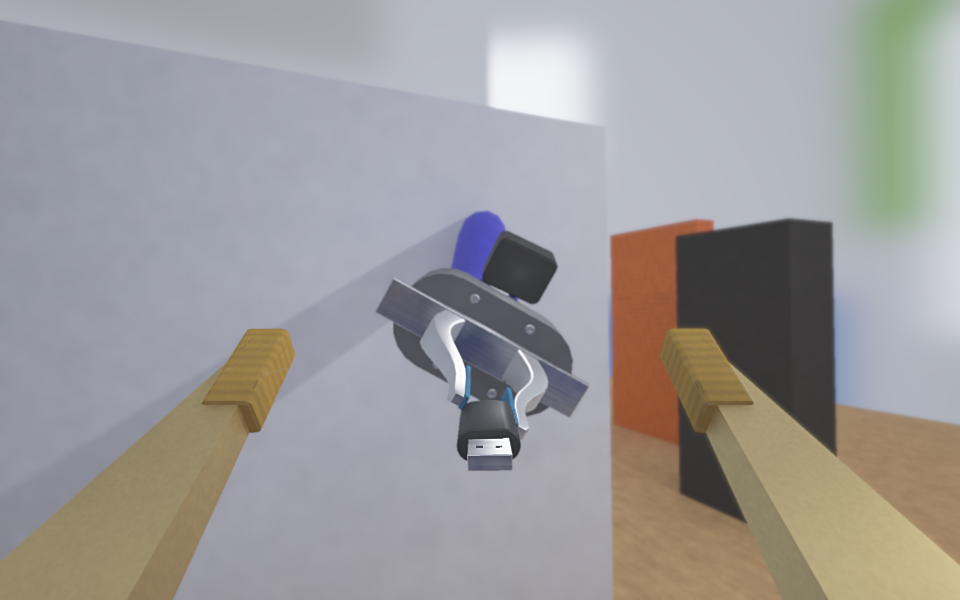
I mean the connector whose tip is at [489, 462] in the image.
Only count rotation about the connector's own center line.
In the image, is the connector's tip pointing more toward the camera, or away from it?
toward
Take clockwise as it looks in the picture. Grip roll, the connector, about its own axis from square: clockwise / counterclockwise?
counterclockwise
